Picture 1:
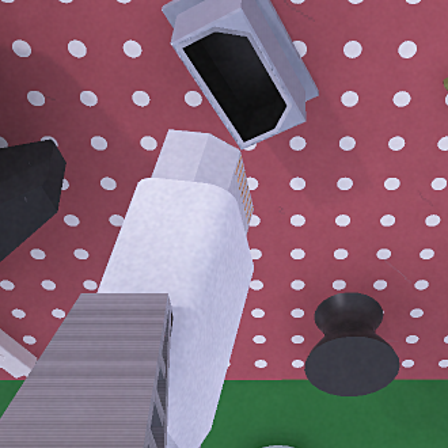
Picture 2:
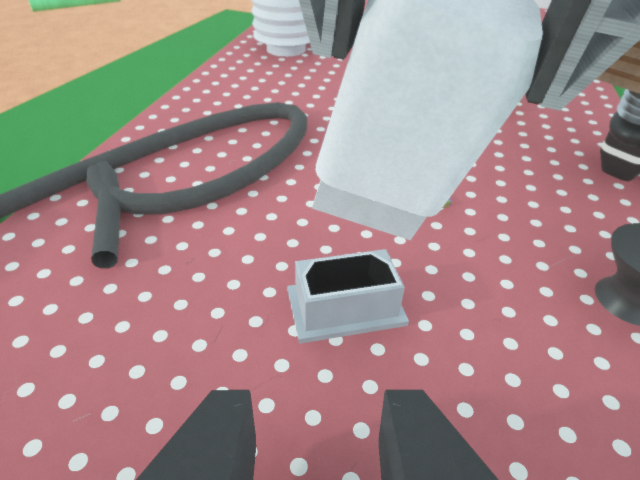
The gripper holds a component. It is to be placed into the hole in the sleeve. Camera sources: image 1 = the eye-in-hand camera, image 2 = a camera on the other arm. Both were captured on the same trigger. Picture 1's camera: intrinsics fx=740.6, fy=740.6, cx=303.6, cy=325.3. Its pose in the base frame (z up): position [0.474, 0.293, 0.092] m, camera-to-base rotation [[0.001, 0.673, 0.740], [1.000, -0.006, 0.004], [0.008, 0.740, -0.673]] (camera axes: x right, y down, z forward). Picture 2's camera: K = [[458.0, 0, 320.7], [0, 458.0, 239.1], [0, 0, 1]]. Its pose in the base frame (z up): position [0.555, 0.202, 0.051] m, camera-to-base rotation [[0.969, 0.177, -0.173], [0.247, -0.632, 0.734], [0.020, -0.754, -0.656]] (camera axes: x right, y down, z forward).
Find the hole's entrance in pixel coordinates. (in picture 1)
x=240, y=85
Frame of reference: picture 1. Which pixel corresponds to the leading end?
x=216, y=176
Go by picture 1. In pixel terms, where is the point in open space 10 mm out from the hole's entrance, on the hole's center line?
x=238, y=115
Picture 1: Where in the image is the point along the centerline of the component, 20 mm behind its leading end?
x=182, y=281
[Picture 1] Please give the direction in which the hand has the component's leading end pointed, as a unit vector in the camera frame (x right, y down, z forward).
[0.19, -0.87, 0.45]
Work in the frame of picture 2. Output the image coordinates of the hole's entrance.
x=348, y=273
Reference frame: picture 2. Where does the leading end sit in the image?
x=365, y=205
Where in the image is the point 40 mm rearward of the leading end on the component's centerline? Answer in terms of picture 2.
x=451, y=30
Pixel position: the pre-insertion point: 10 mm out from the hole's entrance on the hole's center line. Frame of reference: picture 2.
x=351, y=242
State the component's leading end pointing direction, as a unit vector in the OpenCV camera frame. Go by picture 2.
[-0.22, 0.54, 0.81]
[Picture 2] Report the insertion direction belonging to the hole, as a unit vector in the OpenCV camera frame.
[-0.02, 0.75, 0.66]
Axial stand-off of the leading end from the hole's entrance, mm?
23.6 mm
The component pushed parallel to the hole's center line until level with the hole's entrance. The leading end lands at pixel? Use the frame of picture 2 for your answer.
x=357, y=283
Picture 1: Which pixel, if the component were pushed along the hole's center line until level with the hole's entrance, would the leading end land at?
x=225, y=99
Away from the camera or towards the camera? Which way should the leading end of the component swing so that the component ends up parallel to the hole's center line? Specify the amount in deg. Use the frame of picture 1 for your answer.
Away, 17°
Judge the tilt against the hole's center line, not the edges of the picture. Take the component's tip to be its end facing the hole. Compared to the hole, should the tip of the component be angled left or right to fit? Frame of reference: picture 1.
Left.
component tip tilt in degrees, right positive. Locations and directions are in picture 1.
9
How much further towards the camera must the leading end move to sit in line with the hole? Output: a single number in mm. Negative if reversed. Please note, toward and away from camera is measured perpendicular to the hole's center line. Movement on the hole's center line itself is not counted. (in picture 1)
+3.2
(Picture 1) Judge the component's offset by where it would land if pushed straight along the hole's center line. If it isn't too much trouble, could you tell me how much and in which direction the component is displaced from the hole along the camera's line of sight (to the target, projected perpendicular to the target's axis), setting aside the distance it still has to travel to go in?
3.2 mm away from the camera
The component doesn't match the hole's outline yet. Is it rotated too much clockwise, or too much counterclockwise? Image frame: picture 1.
It's rotated too much clockwise.
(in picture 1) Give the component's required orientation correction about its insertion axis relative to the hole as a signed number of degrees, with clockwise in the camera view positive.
-23°
